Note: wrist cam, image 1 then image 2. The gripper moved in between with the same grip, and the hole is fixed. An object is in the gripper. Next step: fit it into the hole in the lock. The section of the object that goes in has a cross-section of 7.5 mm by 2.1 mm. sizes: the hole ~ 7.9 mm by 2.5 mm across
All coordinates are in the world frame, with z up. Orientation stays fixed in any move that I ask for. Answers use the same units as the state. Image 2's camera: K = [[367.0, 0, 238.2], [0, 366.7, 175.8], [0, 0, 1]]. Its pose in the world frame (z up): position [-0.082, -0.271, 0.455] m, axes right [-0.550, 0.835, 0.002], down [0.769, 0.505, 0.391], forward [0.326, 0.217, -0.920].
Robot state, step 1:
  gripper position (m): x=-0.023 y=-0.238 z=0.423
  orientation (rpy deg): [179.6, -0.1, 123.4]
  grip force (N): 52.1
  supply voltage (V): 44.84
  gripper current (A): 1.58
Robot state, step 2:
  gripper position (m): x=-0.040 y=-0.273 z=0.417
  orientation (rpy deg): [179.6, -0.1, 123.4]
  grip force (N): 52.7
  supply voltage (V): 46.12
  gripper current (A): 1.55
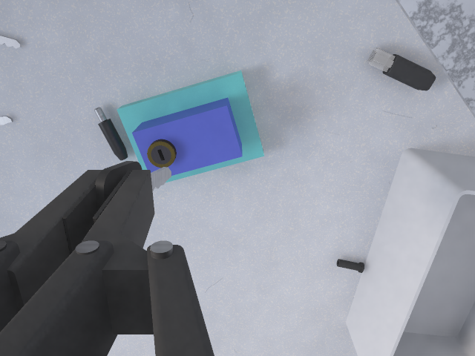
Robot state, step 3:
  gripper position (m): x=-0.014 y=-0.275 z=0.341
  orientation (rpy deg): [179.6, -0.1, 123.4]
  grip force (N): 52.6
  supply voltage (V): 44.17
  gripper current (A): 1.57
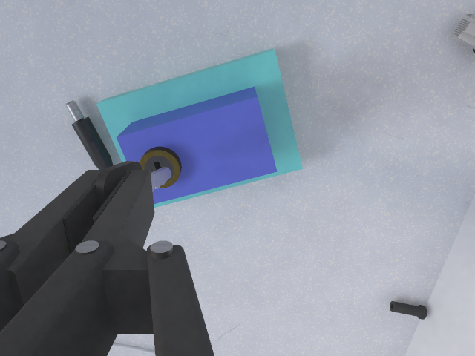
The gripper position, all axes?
x=-0.014 y=-0.275 z=0.341
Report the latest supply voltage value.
44.17 V
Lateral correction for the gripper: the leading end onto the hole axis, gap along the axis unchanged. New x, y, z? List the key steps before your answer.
Now at x=-0.014 y=-0.275 z=0.341
Move by x=0.005 y=-0.004 z=0.000
x: -0.014 + 0.005 = -0.009
y: -0.275 - 0.004 = -0.279
z: 0.341 + 0.000 = 0.341
So: x=-0.009 y=-0.279 z=0.341
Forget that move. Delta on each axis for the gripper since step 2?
x=0.026 y=-0.002 z=-0.076
